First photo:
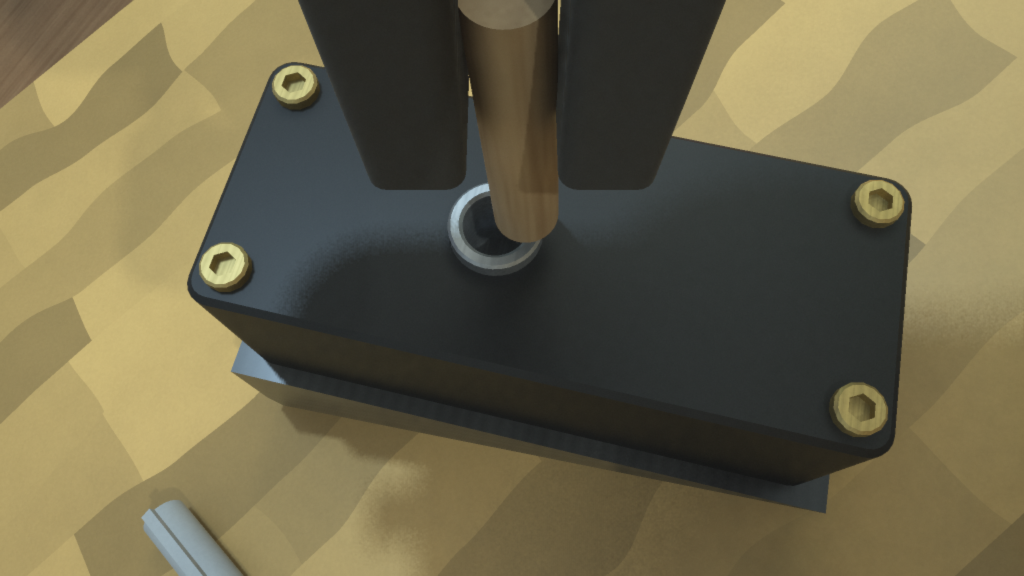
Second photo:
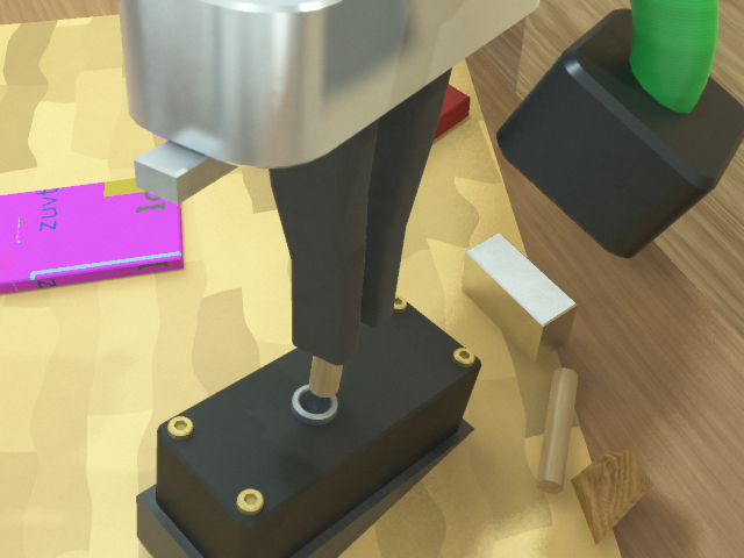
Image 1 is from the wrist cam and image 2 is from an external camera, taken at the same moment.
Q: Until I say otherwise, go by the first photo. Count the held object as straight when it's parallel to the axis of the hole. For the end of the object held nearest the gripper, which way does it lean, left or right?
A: left
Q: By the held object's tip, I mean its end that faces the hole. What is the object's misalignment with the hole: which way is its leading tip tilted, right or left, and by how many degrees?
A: Right, 2 degrees
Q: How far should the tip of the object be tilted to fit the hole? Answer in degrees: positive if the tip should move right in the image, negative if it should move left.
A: -2°
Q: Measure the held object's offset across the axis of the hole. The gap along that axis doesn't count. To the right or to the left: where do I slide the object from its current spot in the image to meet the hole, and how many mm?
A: To the left, 4.2 mm
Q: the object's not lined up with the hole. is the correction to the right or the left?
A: to the left
